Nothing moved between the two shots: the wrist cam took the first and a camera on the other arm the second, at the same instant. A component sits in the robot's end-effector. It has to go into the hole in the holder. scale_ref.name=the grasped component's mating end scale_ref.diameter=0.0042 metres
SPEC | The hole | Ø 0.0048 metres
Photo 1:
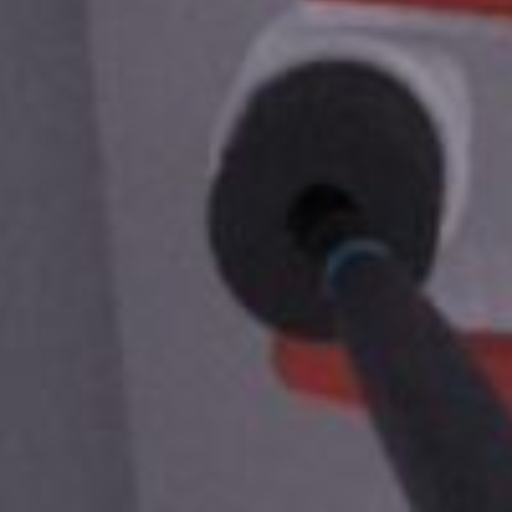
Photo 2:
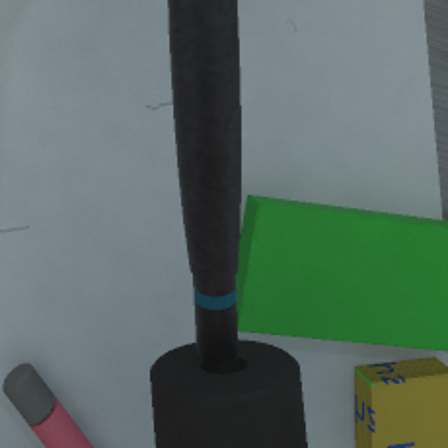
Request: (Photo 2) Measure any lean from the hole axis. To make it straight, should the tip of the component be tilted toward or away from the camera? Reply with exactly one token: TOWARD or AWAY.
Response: TOWARD

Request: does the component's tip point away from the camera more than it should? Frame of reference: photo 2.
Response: yes

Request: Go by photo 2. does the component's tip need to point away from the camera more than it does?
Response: no

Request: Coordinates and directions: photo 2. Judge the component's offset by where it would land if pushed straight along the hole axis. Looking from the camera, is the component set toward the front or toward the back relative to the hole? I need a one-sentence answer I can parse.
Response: It is set toward the front.

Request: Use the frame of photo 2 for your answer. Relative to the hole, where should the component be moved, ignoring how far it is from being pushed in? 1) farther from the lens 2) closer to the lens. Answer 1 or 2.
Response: 1

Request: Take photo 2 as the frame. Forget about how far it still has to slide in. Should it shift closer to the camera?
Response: No

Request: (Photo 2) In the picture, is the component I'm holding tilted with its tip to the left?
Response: Yes

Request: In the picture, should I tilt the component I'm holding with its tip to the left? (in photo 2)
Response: No

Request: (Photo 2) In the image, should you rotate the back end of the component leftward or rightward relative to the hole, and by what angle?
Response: Leftward, 2.2°
